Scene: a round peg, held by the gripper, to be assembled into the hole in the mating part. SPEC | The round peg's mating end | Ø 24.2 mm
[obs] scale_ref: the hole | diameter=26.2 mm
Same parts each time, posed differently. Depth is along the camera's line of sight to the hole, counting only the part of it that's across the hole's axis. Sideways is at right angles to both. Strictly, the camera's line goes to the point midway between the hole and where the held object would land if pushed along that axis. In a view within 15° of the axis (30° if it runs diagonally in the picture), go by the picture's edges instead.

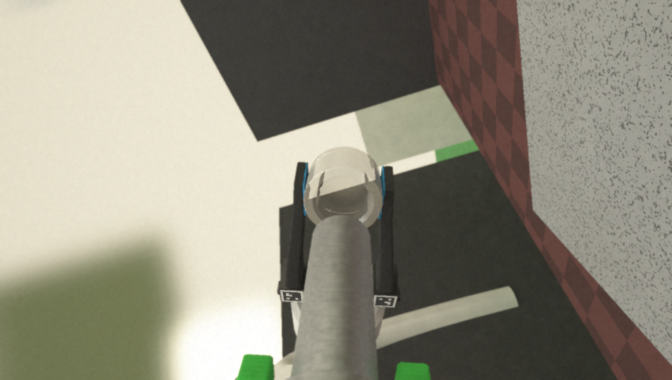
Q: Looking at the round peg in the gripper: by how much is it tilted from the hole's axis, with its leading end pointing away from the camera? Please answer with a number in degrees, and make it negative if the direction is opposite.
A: 0

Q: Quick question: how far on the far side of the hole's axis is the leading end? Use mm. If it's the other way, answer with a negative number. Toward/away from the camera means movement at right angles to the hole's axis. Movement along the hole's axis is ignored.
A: 0
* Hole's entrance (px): (343, 202)
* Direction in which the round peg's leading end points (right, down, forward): [0.04, -0.49, 0.87]

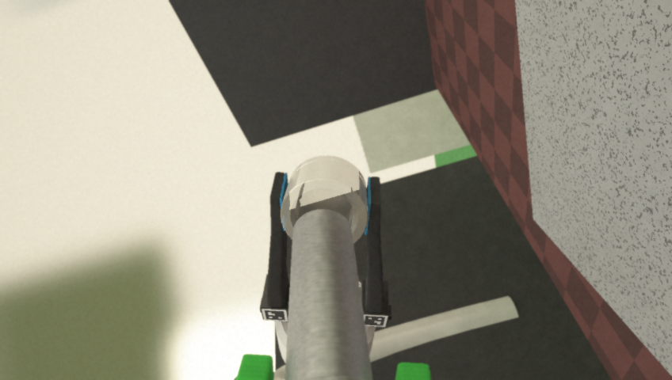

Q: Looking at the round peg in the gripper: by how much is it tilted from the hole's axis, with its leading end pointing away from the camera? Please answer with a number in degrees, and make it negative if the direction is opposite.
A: -3

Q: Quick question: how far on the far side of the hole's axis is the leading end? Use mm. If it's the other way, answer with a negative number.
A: 0
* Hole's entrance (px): (324, 217)
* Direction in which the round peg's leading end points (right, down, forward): [-0.06, -0.54, 0.84]

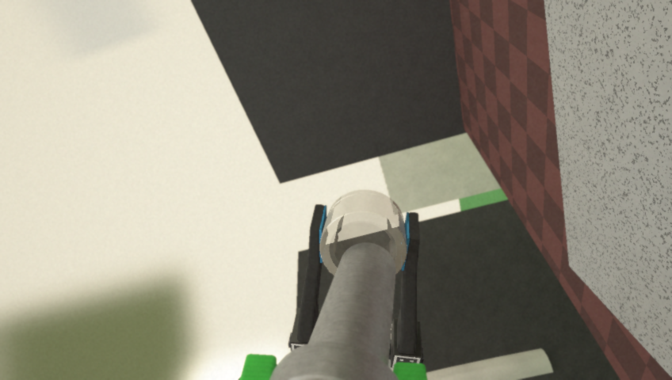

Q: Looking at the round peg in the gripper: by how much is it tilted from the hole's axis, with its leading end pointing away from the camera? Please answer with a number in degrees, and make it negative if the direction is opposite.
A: 7

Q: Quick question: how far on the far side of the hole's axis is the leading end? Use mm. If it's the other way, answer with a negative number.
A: 6
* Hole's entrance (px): (362, 250)
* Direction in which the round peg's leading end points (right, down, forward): [0.18, -0.27, 0.95]

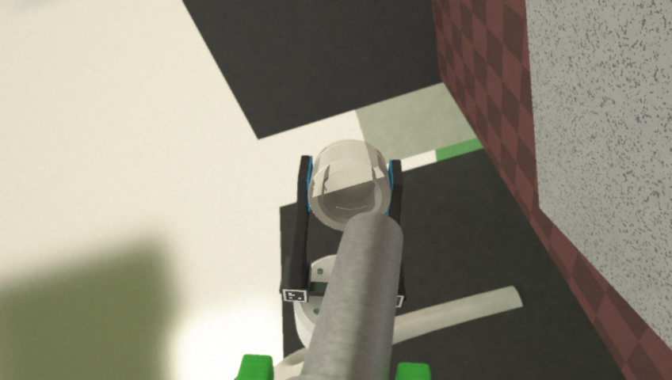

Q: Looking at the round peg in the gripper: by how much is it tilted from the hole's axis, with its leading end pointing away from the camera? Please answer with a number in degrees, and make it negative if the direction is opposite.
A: -3

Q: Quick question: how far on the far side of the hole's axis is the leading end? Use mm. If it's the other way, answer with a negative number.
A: 4
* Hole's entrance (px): (349, 197)
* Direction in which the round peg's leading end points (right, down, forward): [0.20, -0.53, 0.83]

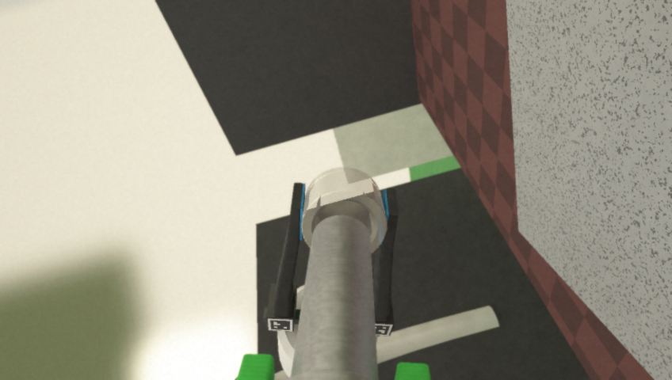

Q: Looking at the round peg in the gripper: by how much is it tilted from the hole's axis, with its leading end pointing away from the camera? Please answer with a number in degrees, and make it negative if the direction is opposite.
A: -2

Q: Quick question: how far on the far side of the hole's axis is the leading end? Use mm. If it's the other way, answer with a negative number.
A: -2
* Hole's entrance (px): (344, 228)
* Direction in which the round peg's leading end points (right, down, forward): [0.04, -0.49, 0.87]

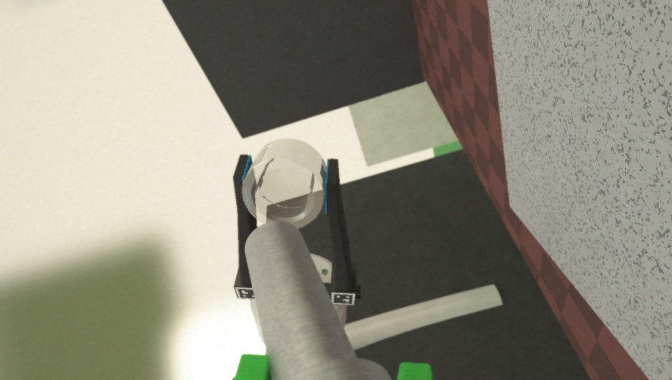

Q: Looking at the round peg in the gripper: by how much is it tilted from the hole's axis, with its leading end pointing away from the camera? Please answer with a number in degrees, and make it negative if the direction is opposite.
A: 9

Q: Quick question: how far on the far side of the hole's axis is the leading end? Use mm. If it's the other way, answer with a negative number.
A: 7
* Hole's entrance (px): (282, 196)
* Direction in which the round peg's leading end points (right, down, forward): [-0.31, -0.44, 0.84]

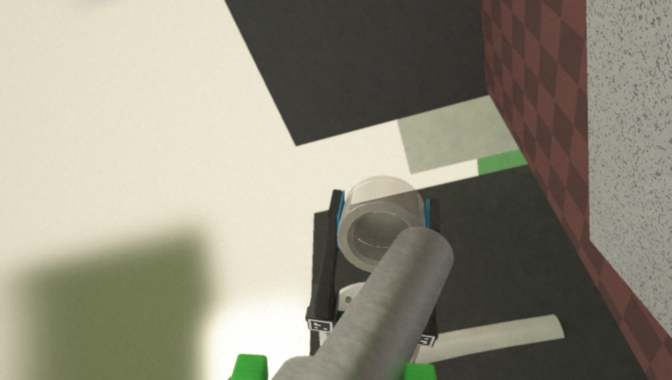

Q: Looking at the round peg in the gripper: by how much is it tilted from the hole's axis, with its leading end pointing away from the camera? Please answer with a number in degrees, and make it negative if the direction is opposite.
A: 2

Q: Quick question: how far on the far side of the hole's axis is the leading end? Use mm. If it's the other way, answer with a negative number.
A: -1
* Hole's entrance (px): (381, 240)
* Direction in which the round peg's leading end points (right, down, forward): [0.47, -0.42, 0.77]

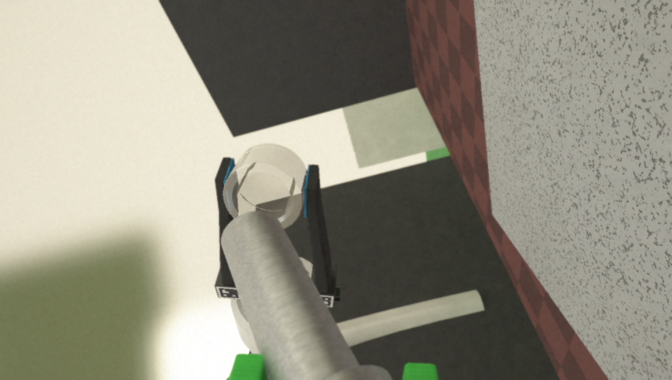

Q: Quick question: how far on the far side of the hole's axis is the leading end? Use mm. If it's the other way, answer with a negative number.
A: -5
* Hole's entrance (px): (262, 199)
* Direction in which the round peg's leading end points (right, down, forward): [-0.43, -0.53, 0.73]
